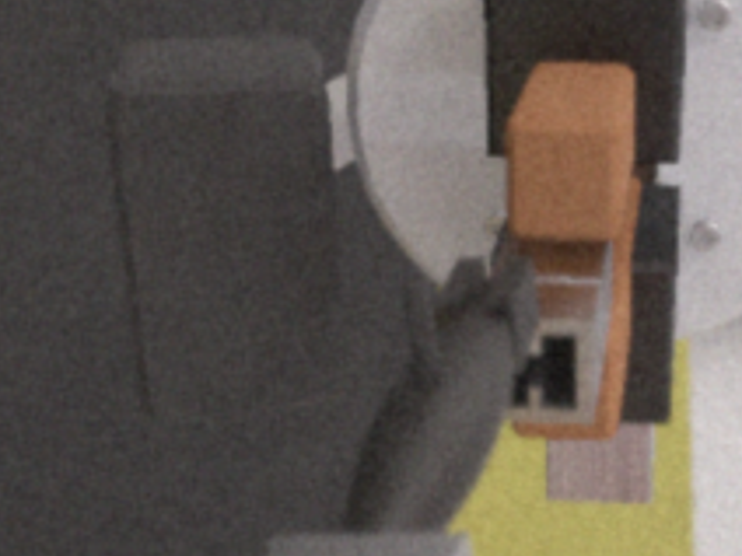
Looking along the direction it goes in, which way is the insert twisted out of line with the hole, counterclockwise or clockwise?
It's twisted 5° counterclockwise out of line.
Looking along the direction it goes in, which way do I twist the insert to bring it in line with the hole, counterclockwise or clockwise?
Twist it 5° clockwise.
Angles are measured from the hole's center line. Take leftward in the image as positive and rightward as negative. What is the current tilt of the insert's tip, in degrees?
-2°
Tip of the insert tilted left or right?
Right
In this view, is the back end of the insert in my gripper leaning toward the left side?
Yes
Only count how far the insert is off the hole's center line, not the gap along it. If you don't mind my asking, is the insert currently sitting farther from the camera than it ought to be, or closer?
closer
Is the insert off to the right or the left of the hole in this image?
The left
